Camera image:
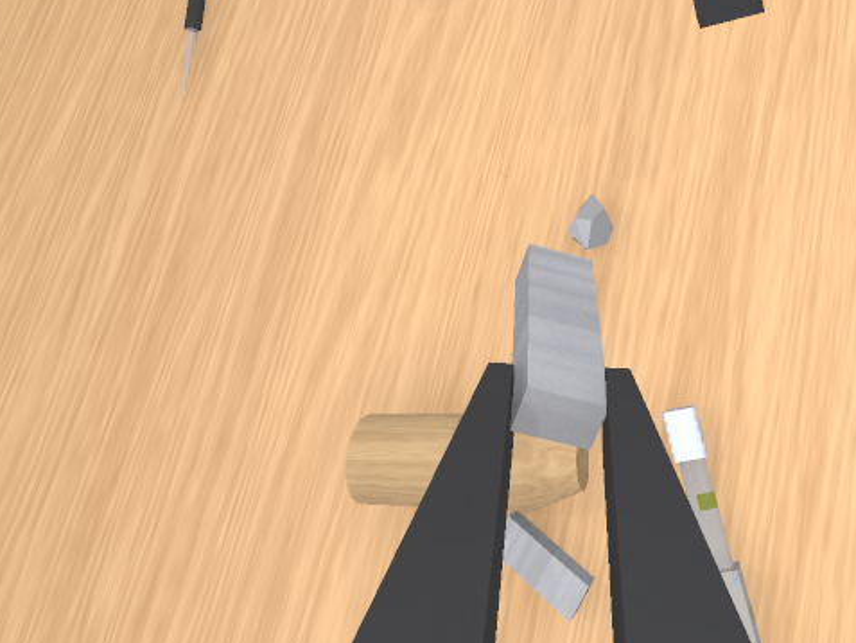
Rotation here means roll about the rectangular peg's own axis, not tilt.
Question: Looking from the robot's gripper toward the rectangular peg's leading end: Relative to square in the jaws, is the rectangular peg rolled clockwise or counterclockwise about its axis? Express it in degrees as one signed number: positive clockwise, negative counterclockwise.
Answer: 17
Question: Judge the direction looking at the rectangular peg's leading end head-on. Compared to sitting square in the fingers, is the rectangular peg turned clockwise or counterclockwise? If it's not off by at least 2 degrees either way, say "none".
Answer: counterclockwise
